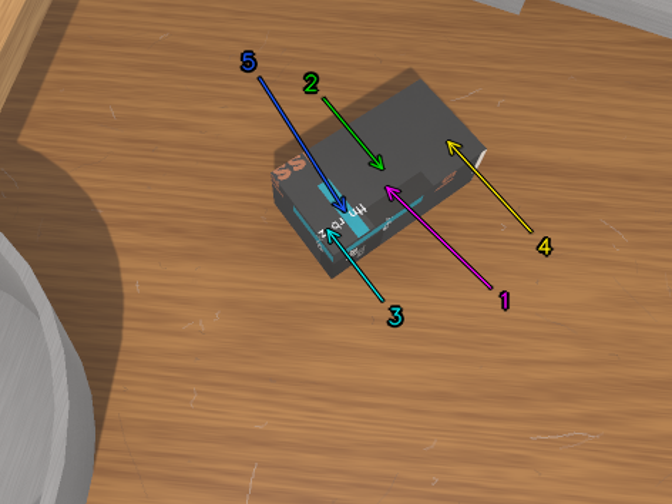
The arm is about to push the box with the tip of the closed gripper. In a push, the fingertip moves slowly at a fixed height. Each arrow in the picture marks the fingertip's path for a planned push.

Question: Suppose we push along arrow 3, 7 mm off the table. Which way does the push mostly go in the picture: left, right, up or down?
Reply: up

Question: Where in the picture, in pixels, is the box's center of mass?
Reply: (377, 177)

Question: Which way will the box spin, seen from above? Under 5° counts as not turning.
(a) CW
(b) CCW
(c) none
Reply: a
